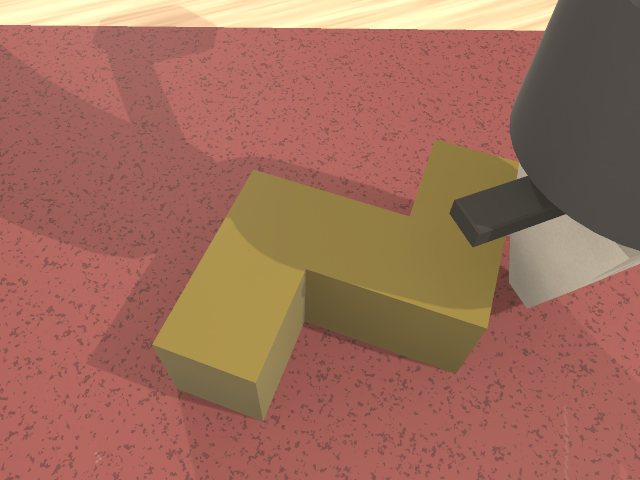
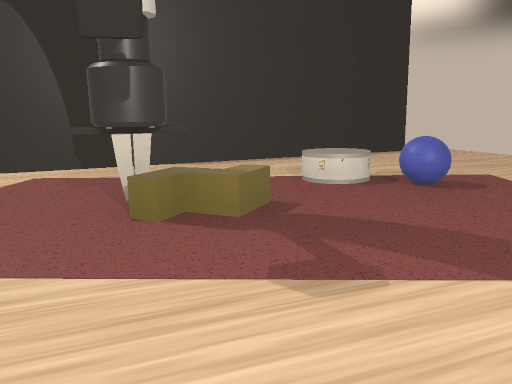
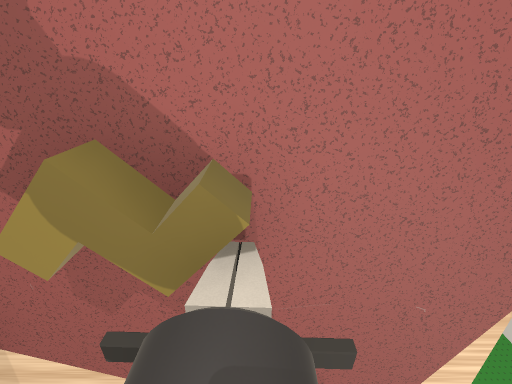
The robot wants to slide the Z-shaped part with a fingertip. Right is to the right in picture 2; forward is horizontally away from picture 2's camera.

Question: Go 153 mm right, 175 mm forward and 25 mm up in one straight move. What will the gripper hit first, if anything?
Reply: The Z-shaped part
